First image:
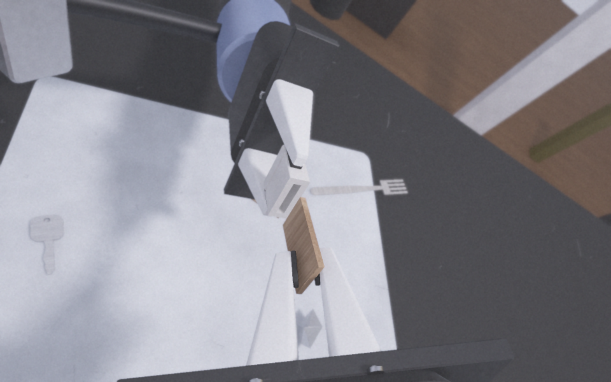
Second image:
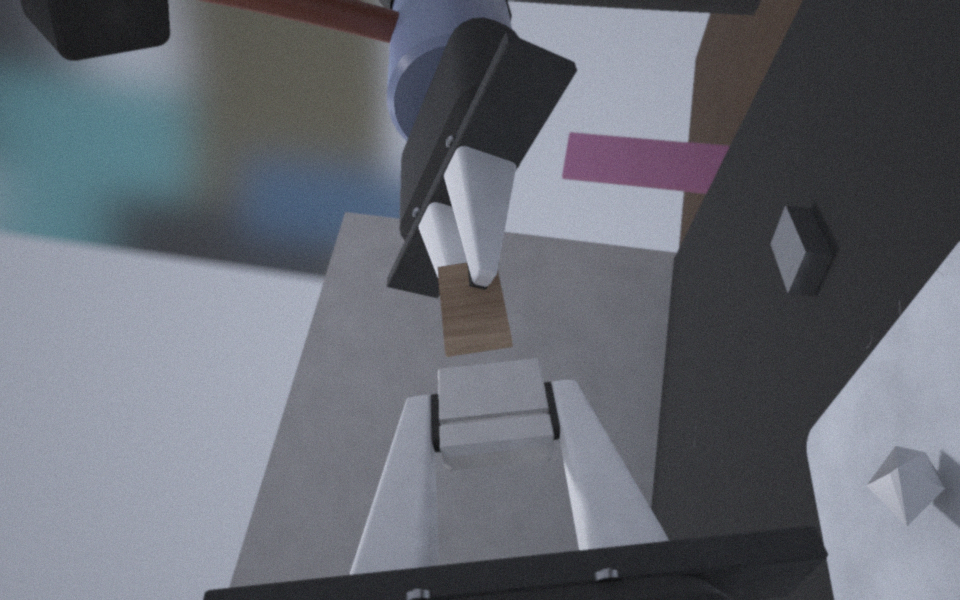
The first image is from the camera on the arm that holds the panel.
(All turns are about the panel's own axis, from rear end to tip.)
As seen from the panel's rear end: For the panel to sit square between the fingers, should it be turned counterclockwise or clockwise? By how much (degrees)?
counterclockwise, 29.7°
